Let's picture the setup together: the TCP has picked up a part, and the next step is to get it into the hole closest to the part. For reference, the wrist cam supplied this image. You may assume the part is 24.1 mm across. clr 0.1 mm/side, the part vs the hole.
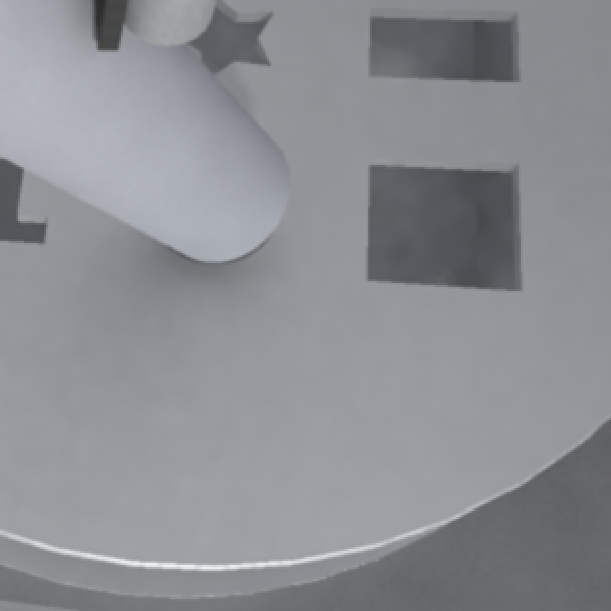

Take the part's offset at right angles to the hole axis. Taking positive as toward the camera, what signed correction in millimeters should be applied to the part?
-3.0 mm
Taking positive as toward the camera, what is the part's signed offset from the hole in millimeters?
+3.0 mm
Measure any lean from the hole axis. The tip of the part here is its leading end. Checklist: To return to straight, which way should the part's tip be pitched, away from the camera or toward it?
The tip should be pitched 24° toward the camera.
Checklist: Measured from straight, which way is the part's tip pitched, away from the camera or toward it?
The tip is pitched 24° away from the camera.
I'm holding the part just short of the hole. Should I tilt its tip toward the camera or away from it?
Toward the camera.
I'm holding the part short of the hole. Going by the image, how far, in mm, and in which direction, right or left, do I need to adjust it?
0.9 mm, left
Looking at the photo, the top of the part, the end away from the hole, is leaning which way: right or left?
left
